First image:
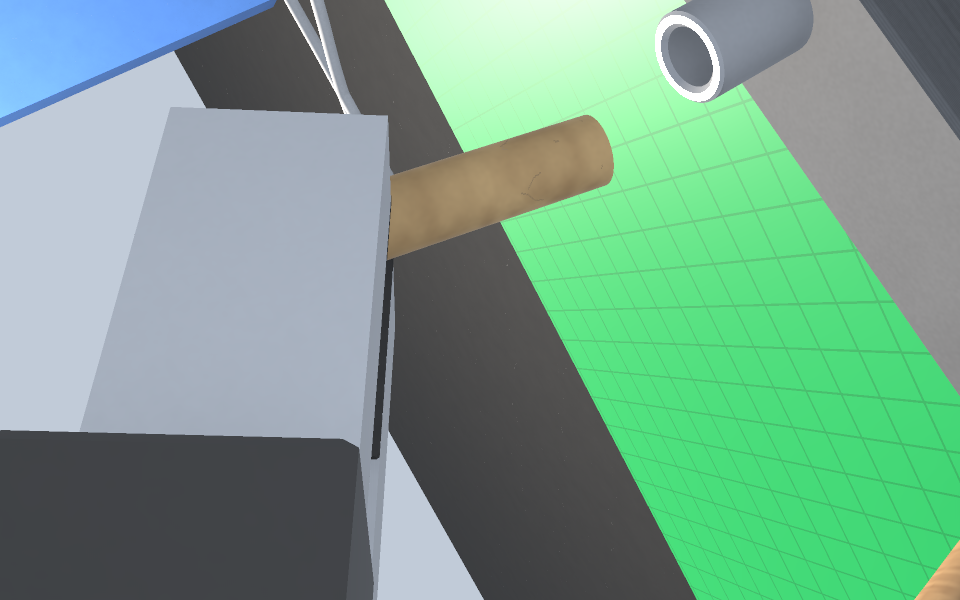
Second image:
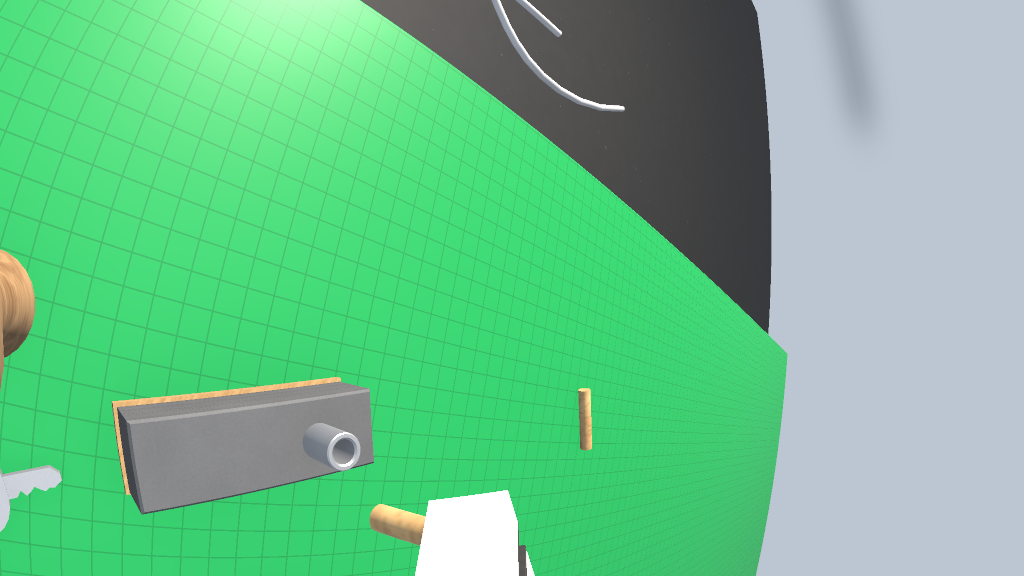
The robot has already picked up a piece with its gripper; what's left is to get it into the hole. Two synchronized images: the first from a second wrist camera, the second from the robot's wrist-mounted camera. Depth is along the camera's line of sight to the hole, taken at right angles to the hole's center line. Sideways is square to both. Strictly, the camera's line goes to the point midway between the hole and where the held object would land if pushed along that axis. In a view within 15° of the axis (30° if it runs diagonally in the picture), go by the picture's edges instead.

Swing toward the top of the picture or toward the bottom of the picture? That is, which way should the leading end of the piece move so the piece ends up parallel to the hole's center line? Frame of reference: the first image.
Up

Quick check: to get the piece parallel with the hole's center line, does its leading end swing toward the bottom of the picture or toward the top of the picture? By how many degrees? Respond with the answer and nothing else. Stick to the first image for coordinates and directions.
Up, 10°

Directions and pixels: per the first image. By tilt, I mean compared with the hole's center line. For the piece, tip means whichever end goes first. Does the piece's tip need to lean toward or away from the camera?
It needs to lean away from the camera.

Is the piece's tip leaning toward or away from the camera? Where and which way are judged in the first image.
It's leaning toward the camera.

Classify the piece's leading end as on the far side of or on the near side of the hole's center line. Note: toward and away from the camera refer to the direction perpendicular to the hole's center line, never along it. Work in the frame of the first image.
Near side

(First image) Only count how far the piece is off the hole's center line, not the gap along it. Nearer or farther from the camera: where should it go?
farther

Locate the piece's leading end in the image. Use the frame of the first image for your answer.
[594, 150]

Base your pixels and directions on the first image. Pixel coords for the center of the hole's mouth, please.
[686, 59]

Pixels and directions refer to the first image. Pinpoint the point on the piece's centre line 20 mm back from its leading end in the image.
[422, 207]

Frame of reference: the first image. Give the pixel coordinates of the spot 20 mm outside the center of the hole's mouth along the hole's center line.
[564, 126]

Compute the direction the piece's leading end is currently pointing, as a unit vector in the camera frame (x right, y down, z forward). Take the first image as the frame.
[0.90, -0.33, 0.30]

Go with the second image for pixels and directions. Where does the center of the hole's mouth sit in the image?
[344, 452]

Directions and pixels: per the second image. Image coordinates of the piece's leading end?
[379, 517]

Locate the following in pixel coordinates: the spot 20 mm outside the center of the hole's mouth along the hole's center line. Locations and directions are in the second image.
[383, 468]

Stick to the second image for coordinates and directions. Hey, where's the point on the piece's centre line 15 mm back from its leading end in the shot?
[423, 531]

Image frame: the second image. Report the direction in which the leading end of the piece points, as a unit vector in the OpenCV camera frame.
[-0.88, 0.02, 0.48]

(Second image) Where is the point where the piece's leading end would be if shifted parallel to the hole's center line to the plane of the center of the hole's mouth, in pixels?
[330, 492]

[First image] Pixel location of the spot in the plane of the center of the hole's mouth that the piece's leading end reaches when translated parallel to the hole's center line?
[761, 54]

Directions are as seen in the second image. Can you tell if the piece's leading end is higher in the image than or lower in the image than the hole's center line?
Lower

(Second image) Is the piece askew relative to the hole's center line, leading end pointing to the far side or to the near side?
Near side

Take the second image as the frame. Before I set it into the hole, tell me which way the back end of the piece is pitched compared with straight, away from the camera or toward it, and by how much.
Away from the camera by 8°

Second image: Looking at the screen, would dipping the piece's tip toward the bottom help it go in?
No

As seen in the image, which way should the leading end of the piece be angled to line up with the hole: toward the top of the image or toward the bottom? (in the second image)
top
